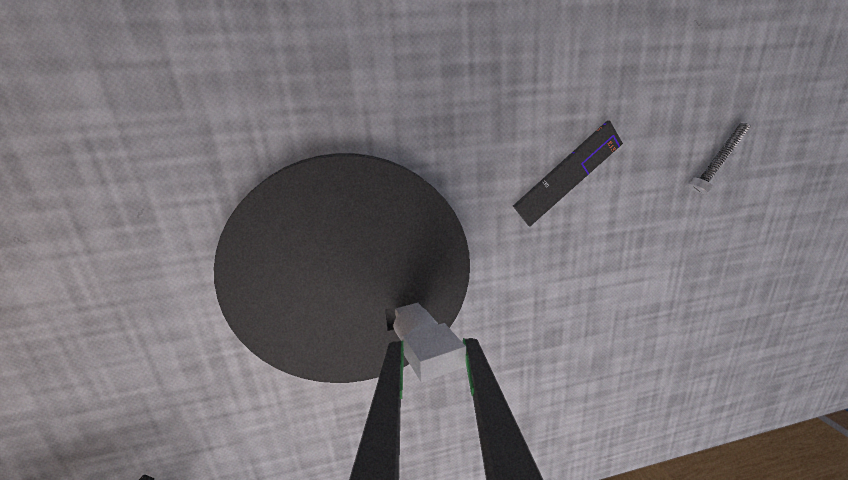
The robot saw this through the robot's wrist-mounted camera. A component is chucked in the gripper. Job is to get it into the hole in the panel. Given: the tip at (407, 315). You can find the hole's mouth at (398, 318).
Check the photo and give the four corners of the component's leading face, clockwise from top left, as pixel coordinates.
(395, 308), (417, 302), (418, 322), (397, 328)
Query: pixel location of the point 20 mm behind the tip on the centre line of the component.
(421, 335)
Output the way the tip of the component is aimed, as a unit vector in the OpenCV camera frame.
[-0.41, -0.31, 0.86]
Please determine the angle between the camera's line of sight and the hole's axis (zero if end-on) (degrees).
33
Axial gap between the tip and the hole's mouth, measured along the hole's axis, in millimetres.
4.3 mm
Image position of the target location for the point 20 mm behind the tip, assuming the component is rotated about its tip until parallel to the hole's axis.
(413, 337)
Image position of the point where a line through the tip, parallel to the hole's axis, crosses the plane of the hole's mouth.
(405, 311)
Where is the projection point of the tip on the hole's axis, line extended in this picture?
(400, 322)
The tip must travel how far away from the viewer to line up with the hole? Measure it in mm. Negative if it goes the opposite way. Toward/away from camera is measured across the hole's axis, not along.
+2.9
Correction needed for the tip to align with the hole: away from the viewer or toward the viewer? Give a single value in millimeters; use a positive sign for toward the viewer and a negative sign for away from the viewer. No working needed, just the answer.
-2.9
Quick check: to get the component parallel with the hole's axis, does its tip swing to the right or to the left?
Right
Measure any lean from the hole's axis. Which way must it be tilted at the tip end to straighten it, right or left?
right
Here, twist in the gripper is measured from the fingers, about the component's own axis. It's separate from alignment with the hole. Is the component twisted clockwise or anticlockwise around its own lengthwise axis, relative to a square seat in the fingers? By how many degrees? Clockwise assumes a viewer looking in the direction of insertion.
1° anticlockwise
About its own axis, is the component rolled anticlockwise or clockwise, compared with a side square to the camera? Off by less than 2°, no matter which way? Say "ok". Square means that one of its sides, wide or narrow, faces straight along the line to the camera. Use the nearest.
Clockwise
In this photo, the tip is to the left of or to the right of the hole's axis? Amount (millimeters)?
4.7 mm right
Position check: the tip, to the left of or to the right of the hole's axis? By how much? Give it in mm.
4.7 mm right
